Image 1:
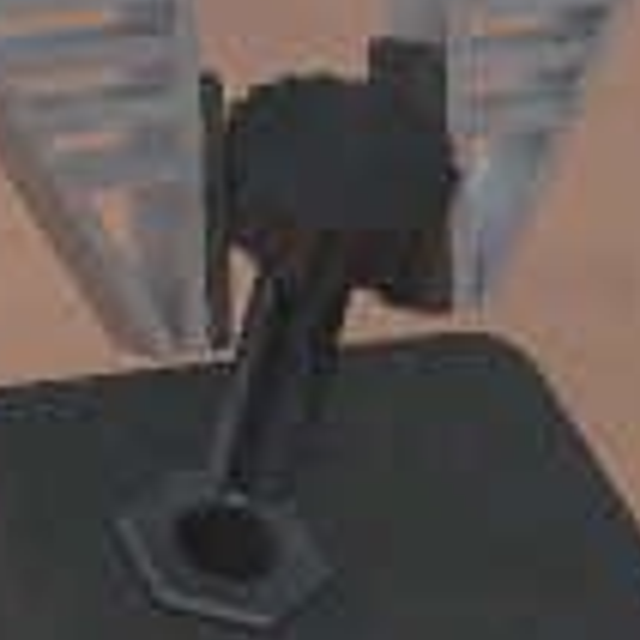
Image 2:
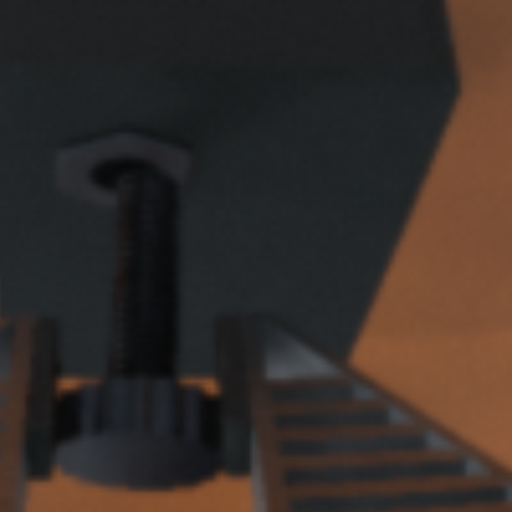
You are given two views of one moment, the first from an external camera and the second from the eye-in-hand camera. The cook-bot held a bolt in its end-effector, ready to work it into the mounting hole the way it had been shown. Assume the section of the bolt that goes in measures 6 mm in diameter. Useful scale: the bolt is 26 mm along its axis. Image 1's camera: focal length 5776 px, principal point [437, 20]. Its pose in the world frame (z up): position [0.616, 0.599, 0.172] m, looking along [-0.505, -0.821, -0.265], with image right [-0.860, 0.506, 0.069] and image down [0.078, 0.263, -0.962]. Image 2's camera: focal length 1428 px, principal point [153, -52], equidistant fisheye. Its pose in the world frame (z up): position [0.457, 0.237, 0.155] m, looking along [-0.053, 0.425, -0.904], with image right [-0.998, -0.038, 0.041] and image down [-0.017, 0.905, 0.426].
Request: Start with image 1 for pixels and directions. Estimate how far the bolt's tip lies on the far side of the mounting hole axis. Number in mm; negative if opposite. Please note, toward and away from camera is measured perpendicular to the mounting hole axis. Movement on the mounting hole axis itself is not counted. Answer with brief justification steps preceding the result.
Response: Image 1: leading end at [249, 476], mounting hole at [227, 542]
Image 2: leading end at [150, 185], mounting hole at [125, 175]
Let g be the gap along the axis, d the offset away from image 1's camera, and s the offset to the right in image 1
s ≈ -0.1 mm
In image 1 it looks 4.2 mm out along the axis: 0.75 g + 0.67 d = 4.2
In image 2 it looks 0.9 mm out along the axis: 0.86 g - 0.38 d + 0.33 s = 0.9
Solving: g = 2.6 mm, d = 3.4 mm
Answer: +3.4
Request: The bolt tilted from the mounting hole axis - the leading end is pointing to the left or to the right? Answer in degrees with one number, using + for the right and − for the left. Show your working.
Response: Leading end at [249, 476]
20 mm back along its center line: [318, 234]
If it were straight, that would be at [337, 236]
The difference has a component of 18.2 px to the left
At about 16.89 px/mm, that's 18.2 / 16.89 = 1.1 mm
Its rear end leans asin(1.1 / 20) = 3° that way, so its leading end points to the right
Answer: +3
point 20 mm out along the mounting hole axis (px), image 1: [314, 303]
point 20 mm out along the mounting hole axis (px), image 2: [128, 376]
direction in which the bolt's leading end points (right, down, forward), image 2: [0.03, -0.76, 0.65]
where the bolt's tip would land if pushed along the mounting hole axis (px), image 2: [149, 160]
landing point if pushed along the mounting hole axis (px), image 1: [238, 506]
